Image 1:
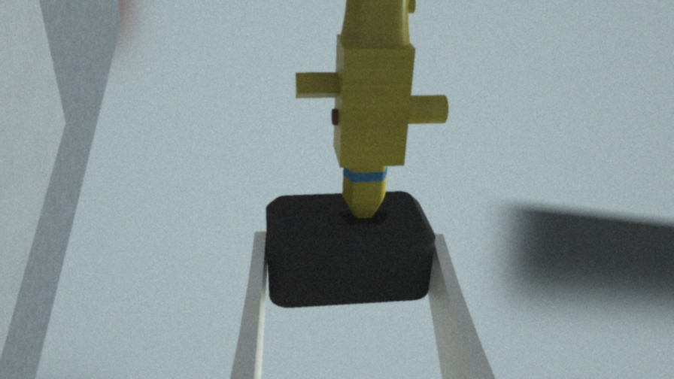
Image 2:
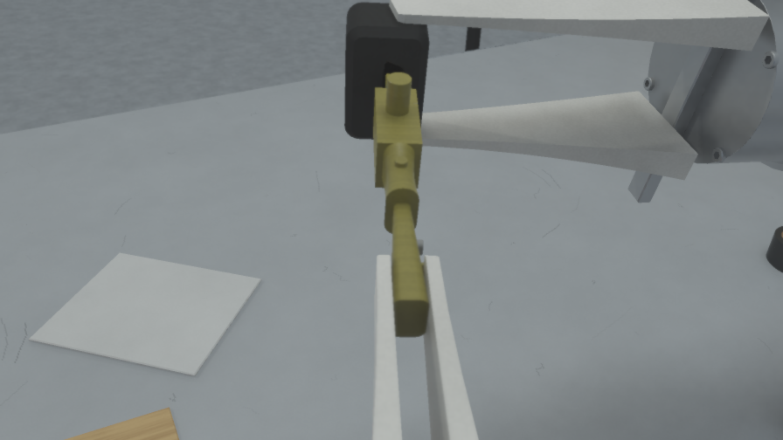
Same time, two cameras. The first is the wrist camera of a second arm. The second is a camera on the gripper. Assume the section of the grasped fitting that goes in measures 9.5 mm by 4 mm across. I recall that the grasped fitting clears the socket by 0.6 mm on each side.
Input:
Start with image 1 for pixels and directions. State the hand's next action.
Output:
It's lined up and straight, so guide it straight in.
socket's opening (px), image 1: (364, 217)
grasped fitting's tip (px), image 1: (363, 215)
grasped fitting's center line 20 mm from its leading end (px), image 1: (369, 131)
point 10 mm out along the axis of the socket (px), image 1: (367, 176)
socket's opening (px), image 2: (393, 80)
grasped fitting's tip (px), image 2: (391, 81)
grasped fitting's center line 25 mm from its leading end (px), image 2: (395, 133)
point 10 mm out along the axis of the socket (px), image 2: (394, 100)
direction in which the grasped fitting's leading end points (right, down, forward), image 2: [-0.04, -0.67, 0.74]
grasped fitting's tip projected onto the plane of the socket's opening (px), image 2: (391, 80)
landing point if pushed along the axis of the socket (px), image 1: (363, 216)

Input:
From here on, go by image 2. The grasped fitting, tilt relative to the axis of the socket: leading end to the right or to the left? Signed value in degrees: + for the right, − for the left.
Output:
-1
